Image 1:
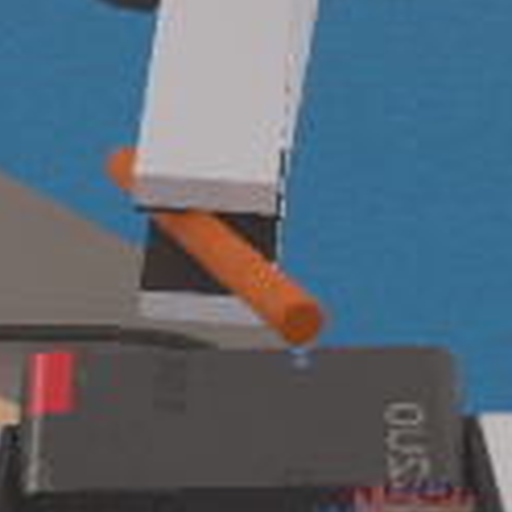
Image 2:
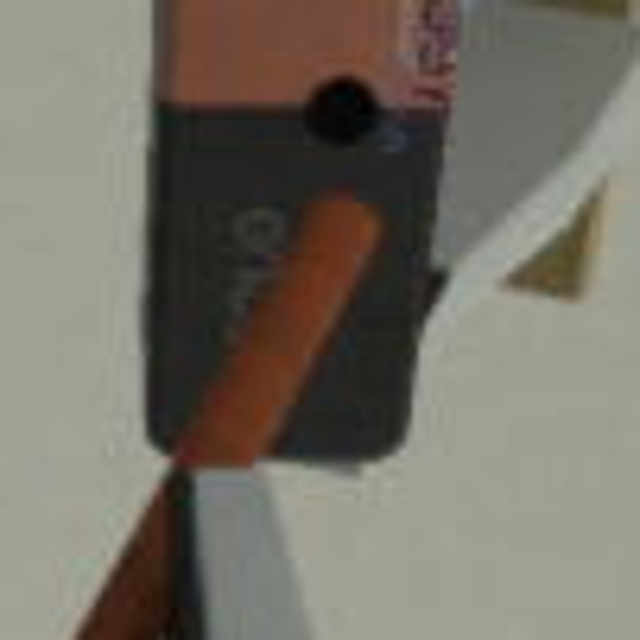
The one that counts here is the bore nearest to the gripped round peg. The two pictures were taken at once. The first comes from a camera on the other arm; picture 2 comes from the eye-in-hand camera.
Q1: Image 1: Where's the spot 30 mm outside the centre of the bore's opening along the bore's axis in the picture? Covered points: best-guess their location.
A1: (324, 166)

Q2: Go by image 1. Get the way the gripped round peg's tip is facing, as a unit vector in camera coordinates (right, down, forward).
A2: [0.35, 0.45, -0.82]

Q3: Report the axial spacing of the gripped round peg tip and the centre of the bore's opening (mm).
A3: 8.7

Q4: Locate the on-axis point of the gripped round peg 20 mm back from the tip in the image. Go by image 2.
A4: (222, 447)

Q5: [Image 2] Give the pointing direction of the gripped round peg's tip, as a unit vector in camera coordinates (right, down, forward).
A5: [0.43, -0.79, 0.44]

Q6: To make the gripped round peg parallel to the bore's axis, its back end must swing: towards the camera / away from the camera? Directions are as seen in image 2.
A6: Towards

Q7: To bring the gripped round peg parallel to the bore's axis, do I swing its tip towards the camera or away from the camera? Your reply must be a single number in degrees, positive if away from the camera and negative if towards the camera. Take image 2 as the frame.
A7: +14

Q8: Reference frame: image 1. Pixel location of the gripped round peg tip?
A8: (302, 323)

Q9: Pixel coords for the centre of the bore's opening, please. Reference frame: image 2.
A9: (341, 111)

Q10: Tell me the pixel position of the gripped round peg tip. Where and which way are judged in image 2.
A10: (347, 217)

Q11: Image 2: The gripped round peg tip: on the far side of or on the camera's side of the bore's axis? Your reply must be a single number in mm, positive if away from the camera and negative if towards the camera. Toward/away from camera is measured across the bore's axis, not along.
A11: +3.0

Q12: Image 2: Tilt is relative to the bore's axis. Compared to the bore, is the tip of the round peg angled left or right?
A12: Right.

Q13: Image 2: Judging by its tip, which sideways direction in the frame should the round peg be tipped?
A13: Left

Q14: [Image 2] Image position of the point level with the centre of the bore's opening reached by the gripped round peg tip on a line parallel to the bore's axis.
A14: (336, 153)

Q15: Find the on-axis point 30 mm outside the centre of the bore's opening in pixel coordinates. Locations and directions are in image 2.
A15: (387, 350)

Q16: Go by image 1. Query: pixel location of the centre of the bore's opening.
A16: (339, 393)

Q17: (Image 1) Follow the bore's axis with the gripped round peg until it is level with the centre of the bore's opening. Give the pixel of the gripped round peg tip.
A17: (306, 394)
